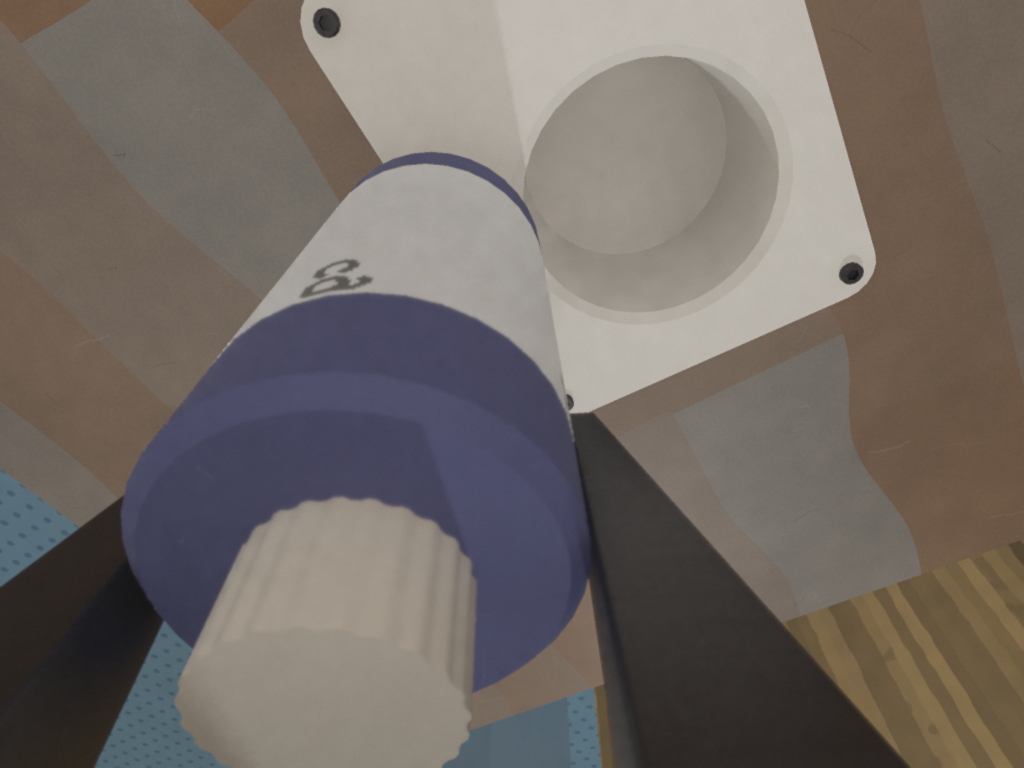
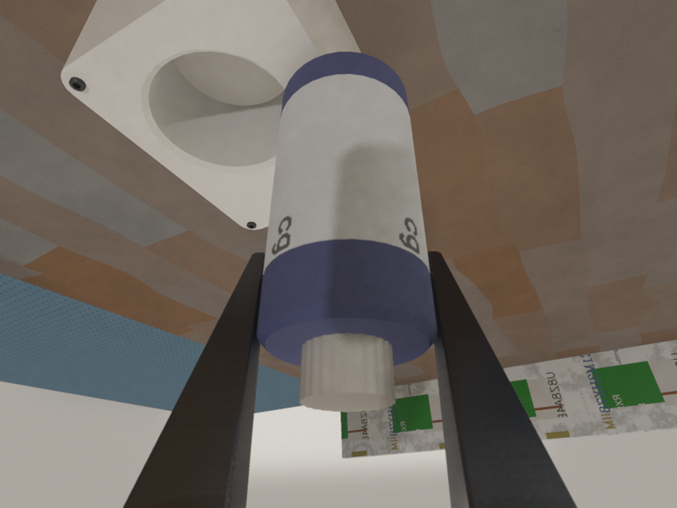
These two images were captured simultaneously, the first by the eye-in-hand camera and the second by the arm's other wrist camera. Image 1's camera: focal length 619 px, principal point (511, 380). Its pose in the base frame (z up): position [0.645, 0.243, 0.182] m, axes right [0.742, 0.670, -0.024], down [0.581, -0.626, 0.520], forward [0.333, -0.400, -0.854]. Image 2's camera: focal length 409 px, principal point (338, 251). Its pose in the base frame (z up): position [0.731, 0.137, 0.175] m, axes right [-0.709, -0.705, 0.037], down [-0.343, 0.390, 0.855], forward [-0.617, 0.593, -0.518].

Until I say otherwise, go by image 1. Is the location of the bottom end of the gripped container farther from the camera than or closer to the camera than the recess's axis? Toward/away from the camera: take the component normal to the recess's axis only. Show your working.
Image 1: leading end at (438, 256), recess at (650, 200)
Image 2: leading end at (344, 105), recess at (224, 121)
Let g be the gap along the axis, d the offset away from image 1's camera, and s the offset to the right in image 1
s ≈ -43.3 mm
In image 1 it looks -14.7 mm out along the axis: 0.32 g + 0.81 d + 0.49 s = -14.7
In image 2 it looks -14.2 mm out along the axis: 0.68 g - 0.68 d + 0.28 s = -14.2
Solving: g = 3.6 mm, d = 6.6 mm
So: farther

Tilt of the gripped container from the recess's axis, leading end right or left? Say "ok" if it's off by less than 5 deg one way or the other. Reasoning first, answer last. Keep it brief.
Leading end at (438, 256)
50 mm back along its center line: (407, 384)
If it were straight, that would be at (392, 385)
The difference has a component of 14.8 px right
At about 7.29 px/mm, that's 14.8 / 7.29 = 2.0 mm
Its back end leans asin(2.0 / 50) = 2° that way, so its leading end points left
So: ok
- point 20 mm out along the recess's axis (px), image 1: (670, 232)
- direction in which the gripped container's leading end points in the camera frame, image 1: [-0.02, -0.52, 0.85]
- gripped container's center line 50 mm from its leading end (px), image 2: (345, 227)
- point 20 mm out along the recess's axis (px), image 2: (217, 162)
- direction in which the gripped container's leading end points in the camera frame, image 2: [0.00, -0.86, 0.52]
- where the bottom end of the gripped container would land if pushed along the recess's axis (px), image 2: (344, 98)
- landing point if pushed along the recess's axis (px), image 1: (440, 250)

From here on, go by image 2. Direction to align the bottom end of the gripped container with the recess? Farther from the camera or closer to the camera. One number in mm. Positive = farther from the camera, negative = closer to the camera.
15.0

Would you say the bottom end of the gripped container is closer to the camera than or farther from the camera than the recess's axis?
closer
